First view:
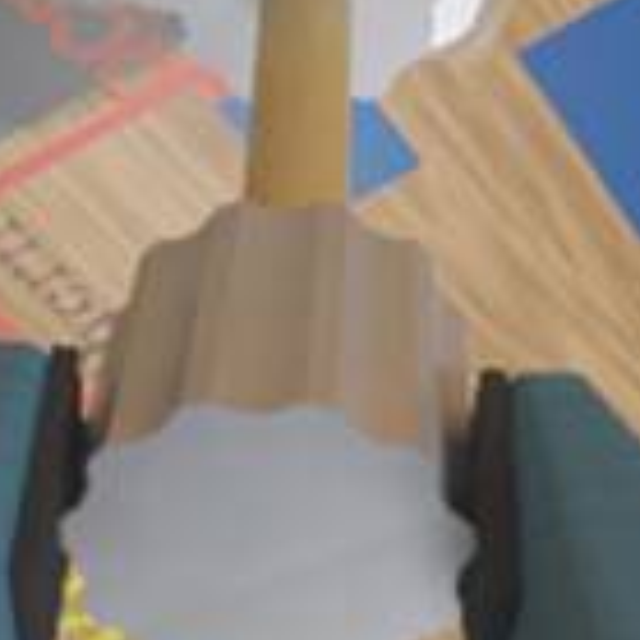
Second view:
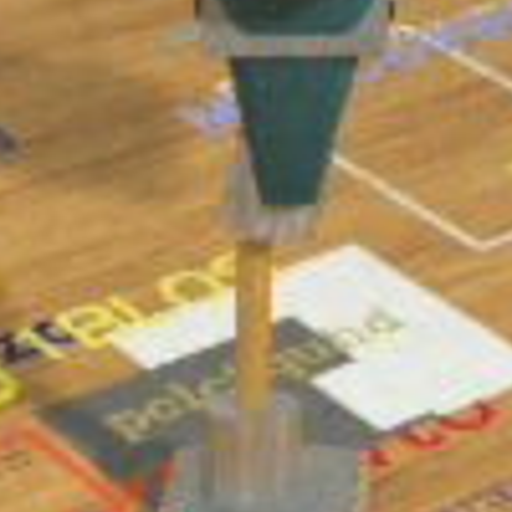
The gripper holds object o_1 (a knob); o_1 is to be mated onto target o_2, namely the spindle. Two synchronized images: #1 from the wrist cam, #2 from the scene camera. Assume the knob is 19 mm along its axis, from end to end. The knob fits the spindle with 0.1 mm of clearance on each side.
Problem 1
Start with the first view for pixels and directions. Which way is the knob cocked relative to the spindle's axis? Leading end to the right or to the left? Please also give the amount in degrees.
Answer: Right, 2°
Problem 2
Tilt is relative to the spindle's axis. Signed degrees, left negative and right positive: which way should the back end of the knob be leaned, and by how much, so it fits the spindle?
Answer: +2°
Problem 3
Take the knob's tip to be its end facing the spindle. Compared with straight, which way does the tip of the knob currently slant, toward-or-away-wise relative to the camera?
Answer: Away from the camera
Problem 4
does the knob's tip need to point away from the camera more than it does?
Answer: no
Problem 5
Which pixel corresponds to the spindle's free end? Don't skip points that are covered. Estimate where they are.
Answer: [287, 336]
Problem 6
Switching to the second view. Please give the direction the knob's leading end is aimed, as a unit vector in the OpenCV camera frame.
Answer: [-0.20, 0.97, 0.10]
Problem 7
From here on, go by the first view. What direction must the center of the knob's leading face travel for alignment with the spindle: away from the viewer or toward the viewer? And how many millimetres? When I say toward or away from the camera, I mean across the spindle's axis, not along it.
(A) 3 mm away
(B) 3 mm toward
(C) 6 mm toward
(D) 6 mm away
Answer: A
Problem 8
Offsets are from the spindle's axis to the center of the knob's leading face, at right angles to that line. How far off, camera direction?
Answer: 3 mm too close to the camera.
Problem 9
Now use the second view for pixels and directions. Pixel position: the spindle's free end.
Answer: [253, 242]
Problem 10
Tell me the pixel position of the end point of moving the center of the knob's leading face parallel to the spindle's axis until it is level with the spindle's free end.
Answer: [266, 242]
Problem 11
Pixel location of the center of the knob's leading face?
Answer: [266, 227]
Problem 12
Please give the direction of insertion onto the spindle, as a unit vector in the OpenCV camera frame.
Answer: [-0.02, 0.99, 0.16]
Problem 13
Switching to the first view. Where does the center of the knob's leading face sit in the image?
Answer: [289, 346]
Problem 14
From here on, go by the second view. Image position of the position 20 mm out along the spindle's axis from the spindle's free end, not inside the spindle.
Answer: [254, 149]
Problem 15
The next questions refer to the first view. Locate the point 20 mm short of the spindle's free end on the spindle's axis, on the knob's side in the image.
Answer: [271, 599]
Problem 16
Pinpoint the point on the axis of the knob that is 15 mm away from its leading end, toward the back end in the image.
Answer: [271, 512]
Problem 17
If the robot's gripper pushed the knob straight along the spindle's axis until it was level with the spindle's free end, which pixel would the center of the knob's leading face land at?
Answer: [291, 308]
